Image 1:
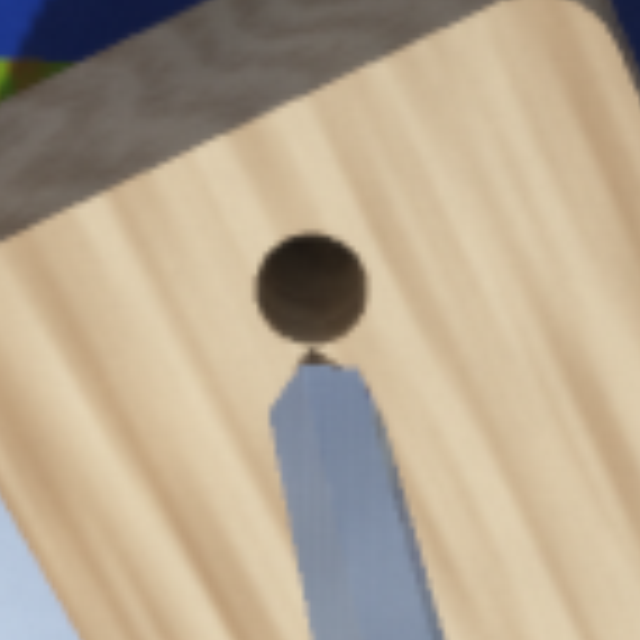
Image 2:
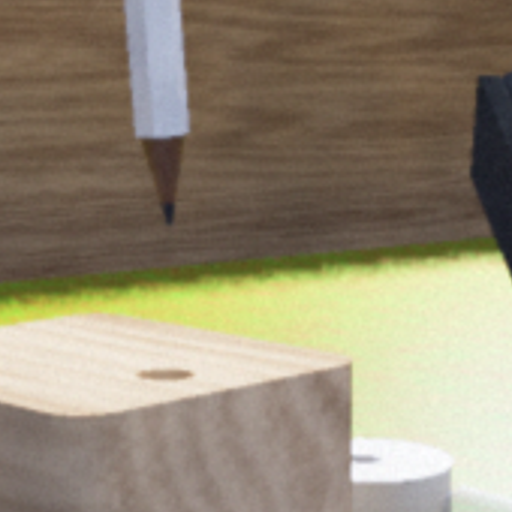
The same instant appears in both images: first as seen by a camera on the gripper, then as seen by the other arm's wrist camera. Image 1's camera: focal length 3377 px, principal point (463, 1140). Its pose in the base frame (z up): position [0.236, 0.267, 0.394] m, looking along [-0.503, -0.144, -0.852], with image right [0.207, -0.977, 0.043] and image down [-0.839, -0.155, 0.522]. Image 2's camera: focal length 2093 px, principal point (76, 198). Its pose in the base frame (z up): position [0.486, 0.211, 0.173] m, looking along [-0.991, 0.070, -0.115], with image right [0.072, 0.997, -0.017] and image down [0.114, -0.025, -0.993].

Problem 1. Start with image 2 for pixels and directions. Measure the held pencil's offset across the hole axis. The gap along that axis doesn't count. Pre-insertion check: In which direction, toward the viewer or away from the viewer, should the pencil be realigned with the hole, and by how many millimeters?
Away from the viewer, 2.5 mm

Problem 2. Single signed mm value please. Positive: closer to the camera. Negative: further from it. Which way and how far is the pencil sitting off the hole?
2.5

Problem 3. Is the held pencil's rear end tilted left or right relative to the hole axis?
left

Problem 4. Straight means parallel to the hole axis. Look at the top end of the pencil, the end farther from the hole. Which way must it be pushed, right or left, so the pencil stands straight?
Right

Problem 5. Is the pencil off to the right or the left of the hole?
It's off to the right.

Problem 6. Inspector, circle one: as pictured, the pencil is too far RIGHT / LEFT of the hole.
Right
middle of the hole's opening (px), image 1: (311, 289)
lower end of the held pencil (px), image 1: (311, 353)
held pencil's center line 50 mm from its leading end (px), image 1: (366, 588)
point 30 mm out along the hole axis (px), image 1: (313, 405)
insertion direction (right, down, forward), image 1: [-0.04, -0.52, 0.85]
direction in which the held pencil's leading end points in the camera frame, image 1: [-0.11, -0.52, 0.85]
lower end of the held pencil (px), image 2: (169, 224)
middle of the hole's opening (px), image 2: (165, 374)
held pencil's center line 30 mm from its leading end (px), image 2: (155, 41)
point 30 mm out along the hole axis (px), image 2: (163, 194)
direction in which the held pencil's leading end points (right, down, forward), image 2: [0.08, 0.99, 0.14]
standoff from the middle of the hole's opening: 25.3 mm
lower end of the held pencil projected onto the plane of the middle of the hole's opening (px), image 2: (171, 377)
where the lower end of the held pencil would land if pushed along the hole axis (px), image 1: (309, 259)
